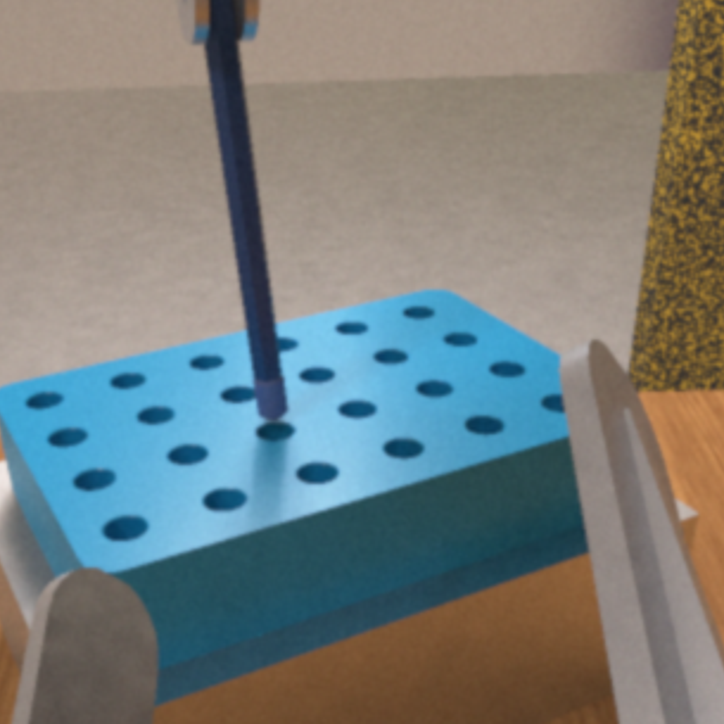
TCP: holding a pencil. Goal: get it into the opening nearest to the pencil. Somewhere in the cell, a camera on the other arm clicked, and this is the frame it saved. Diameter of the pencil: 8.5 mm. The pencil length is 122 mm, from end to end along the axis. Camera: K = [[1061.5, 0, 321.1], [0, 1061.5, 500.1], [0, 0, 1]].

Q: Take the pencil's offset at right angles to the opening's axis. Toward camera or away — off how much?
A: 6 mm away from the camera.

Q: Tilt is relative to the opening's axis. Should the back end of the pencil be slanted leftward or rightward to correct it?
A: It should be slanted rightward.

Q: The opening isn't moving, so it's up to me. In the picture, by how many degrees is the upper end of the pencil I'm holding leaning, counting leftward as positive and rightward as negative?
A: 3.9°

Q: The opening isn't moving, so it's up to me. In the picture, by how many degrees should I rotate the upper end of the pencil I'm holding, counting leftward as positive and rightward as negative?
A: -3.9°
